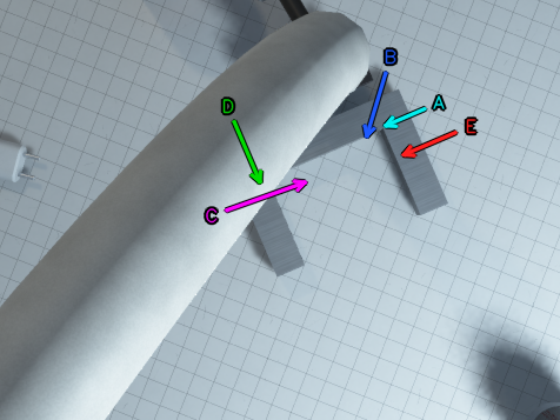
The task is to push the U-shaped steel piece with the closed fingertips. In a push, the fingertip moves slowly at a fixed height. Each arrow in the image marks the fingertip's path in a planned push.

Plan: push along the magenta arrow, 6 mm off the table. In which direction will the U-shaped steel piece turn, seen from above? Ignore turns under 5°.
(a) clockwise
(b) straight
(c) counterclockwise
b
